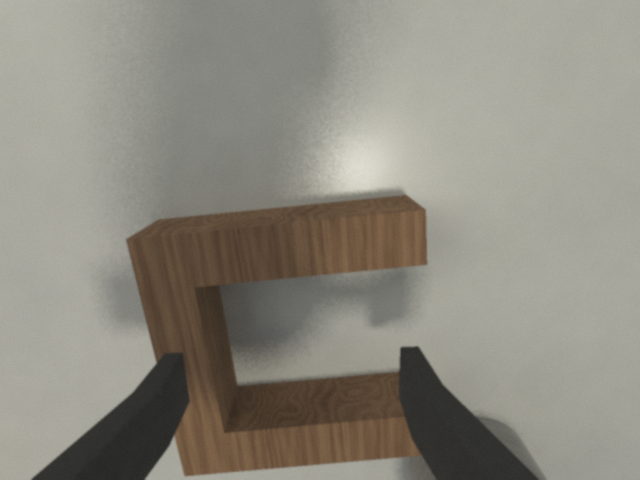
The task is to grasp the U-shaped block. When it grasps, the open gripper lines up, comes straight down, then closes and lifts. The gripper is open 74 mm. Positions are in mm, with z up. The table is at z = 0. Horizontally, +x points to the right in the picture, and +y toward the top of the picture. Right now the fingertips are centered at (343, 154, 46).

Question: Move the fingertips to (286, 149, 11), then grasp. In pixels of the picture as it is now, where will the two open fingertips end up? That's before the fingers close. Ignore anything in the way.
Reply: (81, 339) and (252, 334)

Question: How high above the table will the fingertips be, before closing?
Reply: 11 mm

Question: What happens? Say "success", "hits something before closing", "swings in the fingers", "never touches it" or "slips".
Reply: success
